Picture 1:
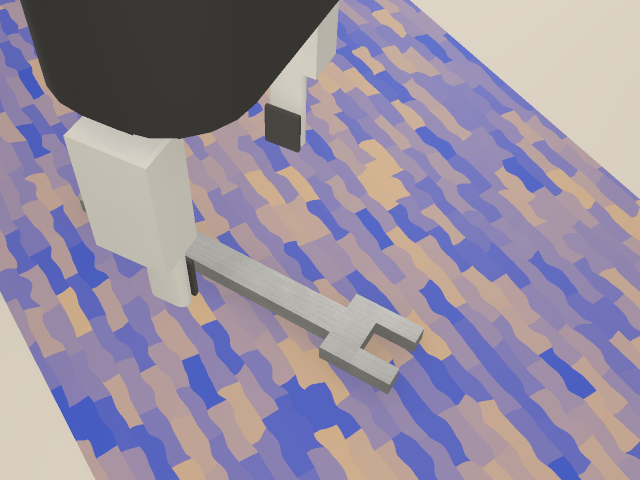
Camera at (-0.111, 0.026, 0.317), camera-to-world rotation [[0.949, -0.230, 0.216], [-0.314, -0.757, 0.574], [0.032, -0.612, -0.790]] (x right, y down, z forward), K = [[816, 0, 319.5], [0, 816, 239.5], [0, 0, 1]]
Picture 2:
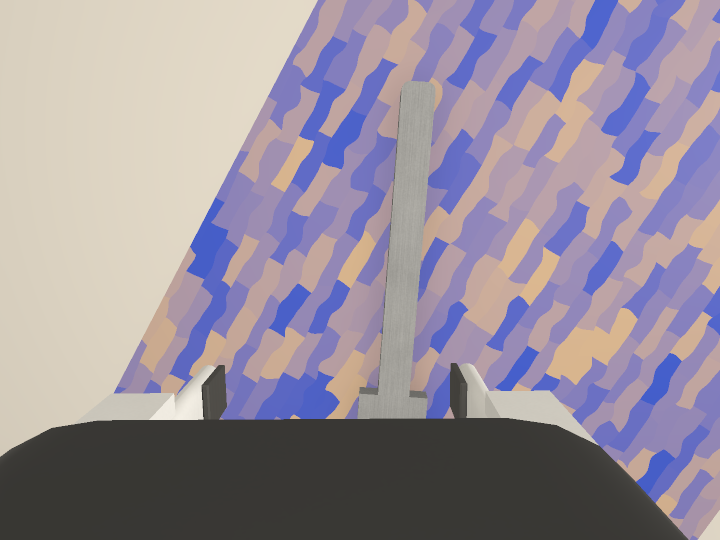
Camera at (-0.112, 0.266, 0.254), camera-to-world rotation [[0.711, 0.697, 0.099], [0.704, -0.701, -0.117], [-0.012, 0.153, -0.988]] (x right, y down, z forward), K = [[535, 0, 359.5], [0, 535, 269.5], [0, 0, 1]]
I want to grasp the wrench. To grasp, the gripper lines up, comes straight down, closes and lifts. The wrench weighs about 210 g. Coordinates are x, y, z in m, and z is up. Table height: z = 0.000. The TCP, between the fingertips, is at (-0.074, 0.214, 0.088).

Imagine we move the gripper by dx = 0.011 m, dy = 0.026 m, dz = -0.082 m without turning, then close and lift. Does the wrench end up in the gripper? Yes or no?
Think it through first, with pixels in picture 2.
Open fingertips: (325, 301) and (479, 300)
Their height above the table: 0.006 m
Way in: clear.
The fingers overlap it by 0.003 m from their tips.
Width at the pads: 0.015 m
Once gripped, the pads press on it head-on.
Weight: about 210 g
Center of mass: (400, 298), 0.001 m horizontally from the middle of where it's gripped
The pads can hold that.
Answer: Yes

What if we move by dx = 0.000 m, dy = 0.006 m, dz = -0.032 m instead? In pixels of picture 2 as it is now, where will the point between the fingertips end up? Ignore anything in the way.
(352, 344)

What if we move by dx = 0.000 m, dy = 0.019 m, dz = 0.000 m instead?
(378, 345)

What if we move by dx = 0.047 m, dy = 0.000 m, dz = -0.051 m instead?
(422, 415)

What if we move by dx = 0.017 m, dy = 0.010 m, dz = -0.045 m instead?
(389, 356)
